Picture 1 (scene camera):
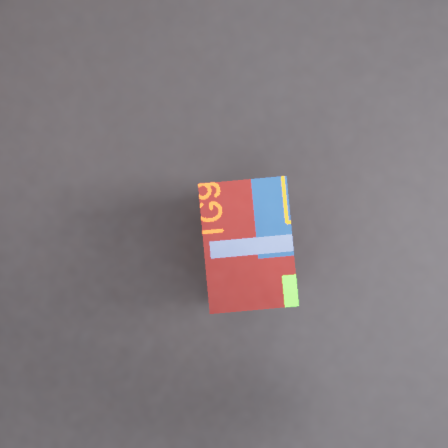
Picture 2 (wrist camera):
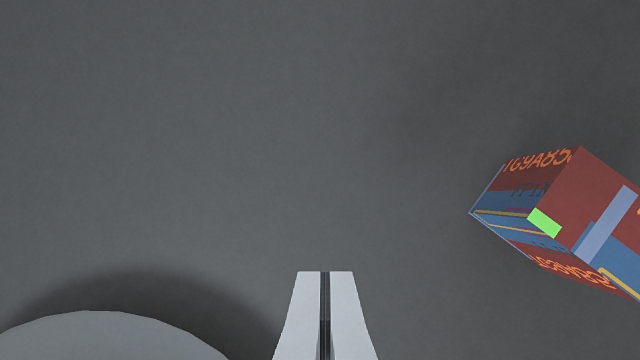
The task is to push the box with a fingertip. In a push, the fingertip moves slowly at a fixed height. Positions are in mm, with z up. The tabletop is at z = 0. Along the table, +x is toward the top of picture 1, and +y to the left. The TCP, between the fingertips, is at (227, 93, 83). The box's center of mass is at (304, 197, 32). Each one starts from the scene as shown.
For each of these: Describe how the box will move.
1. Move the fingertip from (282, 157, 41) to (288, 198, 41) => It slides, and turns clockwise by about 45° (seen from above).
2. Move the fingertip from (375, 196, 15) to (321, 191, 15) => It slides, and turns clockwise by about 10° (seen from above).
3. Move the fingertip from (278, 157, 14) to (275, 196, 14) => It slides, and turns clockwise by about 40° (seen from above).
